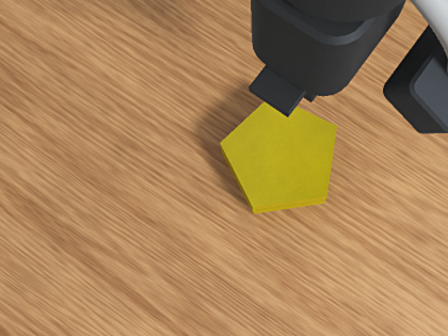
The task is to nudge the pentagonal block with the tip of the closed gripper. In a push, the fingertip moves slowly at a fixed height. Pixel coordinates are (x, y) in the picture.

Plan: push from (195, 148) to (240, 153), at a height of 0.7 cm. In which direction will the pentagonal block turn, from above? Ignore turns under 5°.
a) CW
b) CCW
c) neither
c
